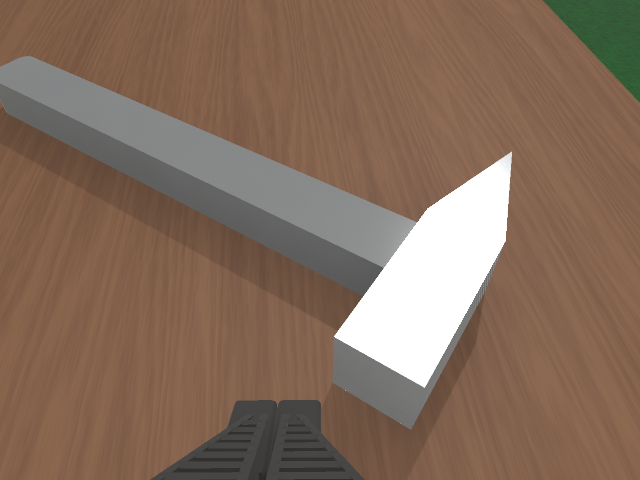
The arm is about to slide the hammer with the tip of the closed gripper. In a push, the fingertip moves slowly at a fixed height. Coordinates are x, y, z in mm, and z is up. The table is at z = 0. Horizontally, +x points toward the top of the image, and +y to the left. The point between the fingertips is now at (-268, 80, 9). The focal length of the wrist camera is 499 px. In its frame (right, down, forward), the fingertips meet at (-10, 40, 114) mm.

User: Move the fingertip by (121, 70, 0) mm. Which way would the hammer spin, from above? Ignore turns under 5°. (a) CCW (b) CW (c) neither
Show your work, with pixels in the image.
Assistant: The push goes from (278, 415) to (115, 114).
In the image, it goes mostly up.
The center of mass is at (395, 264).
The push's line passes left of the center of mass.
Pushing up, left of the center of mass, turns it clockwise.
Answer: b

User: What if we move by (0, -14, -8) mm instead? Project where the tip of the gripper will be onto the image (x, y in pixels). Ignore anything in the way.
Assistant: (337, 429)

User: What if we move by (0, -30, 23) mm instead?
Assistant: (424, 366)

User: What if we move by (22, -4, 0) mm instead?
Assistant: (299, 331)
